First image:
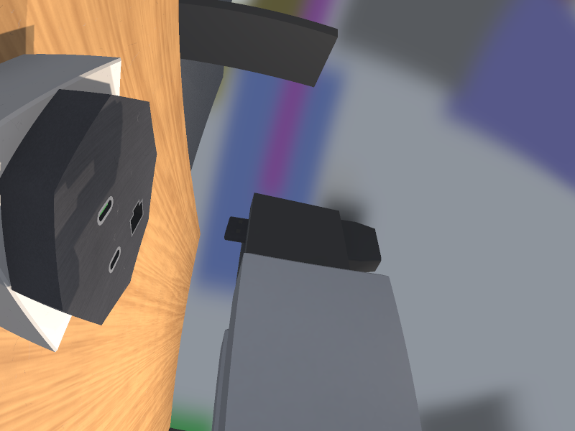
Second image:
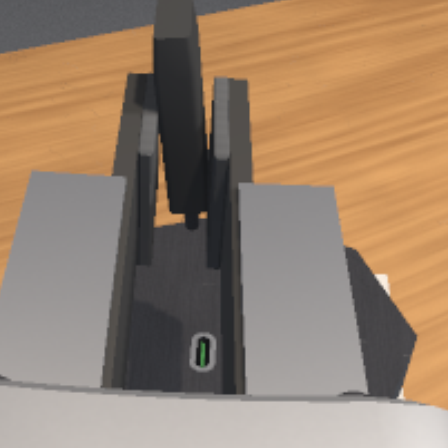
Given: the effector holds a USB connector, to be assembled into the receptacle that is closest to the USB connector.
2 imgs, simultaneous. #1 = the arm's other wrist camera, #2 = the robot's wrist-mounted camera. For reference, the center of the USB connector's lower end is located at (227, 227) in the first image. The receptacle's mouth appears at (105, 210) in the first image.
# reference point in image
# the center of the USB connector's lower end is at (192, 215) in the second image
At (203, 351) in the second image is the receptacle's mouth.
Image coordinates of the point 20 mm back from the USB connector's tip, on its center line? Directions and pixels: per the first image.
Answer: (299, 239)
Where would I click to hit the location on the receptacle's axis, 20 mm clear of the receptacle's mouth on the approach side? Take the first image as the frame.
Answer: (167, 224)
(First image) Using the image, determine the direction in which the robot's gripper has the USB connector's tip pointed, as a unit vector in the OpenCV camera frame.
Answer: [-0.99, -0.15, -0.06]
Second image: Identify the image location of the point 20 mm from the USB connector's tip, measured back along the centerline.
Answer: (183, 128)
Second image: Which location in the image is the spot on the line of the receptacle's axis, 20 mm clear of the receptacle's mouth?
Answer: (207, 283)
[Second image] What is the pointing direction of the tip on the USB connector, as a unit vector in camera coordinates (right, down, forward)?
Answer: [0.04, 0.86, 0.51]
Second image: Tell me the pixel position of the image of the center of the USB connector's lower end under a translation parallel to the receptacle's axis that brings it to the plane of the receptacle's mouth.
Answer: (185, 350)
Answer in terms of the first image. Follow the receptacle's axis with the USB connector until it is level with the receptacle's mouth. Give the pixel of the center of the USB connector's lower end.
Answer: (103, 200)
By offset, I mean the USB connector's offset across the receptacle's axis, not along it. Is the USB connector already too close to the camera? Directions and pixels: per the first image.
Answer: Yes
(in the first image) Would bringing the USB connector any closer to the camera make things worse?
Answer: Yes
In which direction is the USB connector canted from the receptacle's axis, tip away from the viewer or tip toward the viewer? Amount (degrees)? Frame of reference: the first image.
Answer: 7 degrees away
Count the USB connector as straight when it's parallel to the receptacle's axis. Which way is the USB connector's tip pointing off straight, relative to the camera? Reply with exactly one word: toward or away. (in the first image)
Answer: away
